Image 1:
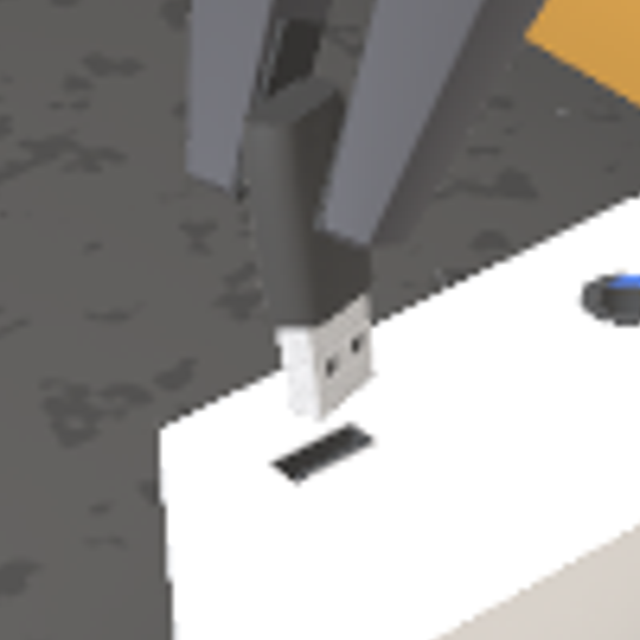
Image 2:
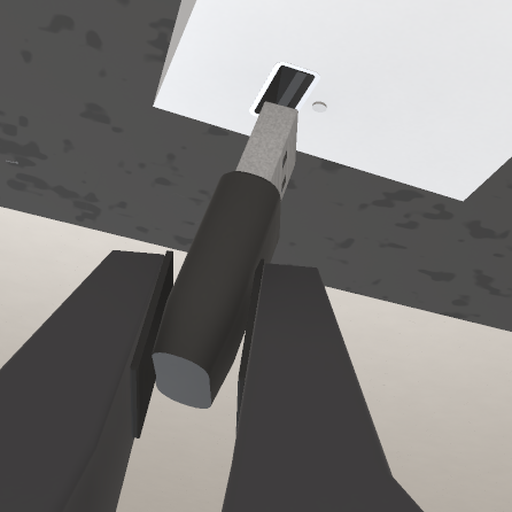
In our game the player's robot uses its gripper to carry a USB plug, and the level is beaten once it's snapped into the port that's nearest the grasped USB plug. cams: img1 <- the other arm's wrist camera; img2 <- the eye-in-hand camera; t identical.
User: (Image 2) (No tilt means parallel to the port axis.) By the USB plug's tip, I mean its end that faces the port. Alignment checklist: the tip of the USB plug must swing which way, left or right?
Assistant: left
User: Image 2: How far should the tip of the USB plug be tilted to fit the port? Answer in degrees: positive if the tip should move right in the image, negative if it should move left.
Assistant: -10°
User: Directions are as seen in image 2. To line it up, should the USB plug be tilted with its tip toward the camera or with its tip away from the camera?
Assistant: Tilt it 3° with its tip toward the camera.
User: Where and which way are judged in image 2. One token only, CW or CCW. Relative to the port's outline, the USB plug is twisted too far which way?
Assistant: CCW
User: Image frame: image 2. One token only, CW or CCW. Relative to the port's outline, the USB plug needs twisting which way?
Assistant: CW
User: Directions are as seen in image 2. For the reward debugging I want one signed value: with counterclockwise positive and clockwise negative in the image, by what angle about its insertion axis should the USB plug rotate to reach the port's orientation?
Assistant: -18°
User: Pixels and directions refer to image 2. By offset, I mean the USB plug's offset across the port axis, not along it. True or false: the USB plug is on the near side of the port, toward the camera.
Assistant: True
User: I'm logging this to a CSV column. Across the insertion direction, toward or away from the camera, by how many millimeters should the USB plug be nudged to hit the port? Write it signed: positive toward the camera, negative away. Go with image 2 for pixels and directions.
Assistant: -2
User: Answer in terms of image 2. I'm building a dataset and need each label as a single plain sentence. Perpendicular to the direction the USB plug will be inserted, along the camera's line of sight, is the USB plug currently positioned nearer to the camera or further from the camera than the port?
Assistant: It is positioned nearer to the camera.
